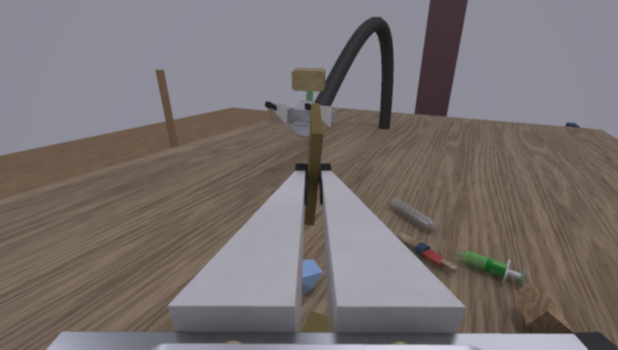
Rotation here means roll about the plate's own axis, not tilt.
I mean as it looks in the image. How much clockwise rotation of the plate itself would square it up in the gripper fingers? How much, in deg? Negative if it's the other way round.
-5
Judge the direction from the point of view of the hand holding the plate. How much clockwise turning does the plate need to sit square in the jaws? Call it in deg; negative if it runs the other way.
-5
